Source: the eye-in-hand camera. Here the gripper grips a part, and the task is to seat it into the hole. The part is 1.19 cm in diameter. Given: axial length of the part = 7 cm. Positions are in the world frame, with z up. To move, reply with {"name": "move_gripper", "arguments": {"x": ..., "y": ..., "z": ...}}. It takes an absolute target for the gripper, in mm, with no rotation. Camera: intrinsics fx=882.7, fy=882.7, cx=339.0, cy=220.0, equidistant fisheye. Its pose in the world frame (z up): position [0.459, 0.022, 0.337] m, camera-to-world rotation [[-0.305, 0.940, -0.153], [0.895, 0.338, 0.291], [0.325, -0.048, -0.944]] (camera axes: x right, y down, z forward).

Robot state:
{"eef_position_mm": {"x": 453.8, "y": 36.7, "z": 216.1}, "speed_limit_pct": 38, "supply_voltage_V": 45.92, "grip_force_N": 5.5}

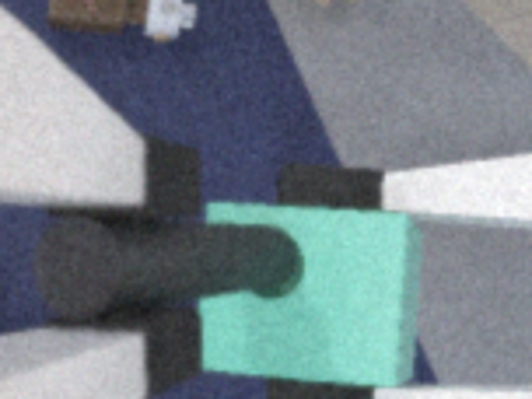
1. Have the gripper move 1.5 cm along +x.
{"name": "move_gripper", "arguments": {"x": 468.8, "y": 36.7, "z": 216.1}}
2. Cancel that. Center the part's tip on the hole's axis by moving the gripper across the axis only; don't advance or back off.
{"name": "move_gripper", "arguments": {"x": 455.2, "y": 37.7, "z": 216.5}}
